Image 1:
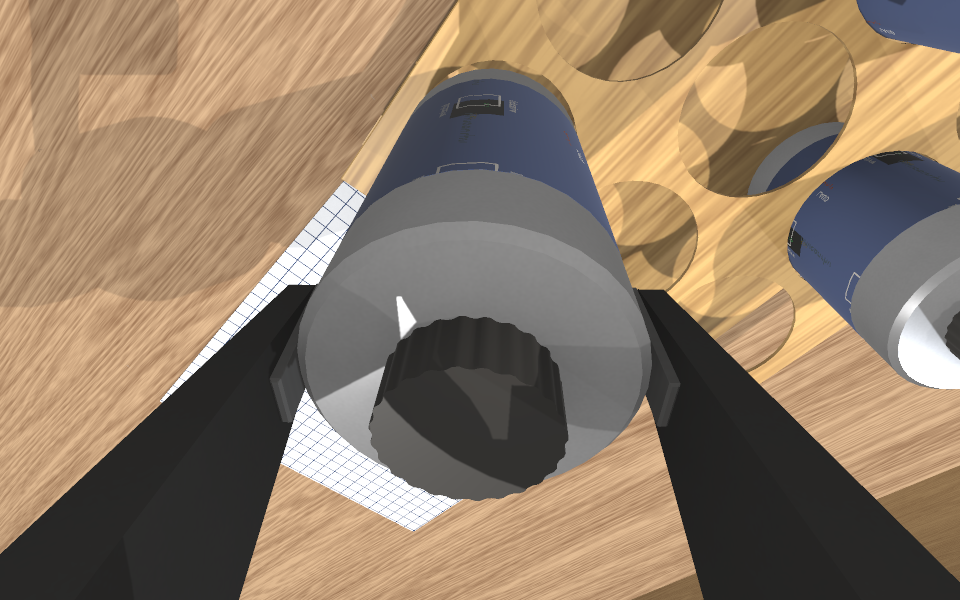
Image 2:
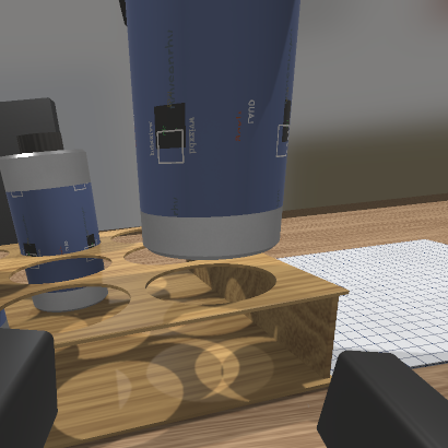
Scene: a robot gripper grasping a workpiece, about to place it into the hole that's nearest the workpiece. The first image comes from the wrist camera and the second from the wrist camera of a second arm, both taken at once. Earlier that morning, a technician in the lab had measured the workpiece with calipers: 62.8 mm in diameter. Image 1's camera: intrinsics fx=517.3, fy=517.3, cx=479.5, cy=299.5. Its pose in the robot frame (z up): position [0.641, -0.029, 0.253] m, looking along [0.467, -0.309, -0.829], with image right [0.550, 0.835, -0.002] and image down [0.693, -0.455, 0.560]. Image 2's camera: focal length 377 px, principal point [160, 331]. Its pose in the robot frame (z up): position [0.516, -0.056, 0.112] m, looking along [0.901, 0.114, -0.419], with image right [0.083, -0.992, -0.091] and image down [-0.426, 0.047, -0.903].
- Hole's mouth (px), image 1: [494, 149]
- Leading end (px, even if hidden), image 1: [489, 162]
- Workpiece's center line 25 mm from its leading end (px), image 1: [487, 189]
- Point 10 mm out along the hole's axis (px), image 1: [494, 158]
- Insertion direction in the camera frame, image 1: [0.00, -0.56, 0.83]
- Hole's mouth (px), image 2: [209, 281]
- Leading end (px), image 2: [209, 243]
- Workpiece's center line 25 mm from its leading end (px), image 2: [210, 186]
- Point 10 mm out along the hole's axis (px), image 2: [208, 261]
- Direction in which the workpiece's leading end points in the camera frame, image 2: [0.05, 0.90, 0.43]
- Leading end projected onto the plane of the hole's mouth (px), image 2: [211, 282]
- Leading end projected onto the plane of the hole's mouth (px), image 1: [489, 145]
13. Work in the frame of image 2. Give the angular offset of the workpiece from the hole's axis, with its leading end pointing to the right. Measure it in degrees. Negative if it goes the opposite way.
-2.4
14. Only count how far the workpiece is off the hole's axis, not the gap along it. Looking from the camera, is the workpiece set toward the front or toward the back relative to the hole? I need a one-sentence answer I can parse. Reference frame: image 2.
It is set toward the front.
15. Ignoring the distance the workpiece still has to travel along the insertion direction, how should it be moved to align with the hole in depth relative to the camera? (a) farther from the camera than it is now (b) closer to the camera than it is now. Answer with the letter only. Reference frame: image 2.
a
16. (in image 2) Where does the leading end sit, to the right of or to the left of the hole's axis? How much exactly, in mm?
0.8 mm right
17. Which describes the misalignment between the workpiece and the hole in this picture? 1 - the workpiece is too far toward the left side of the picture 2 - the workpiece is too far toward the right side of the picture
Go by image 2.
2
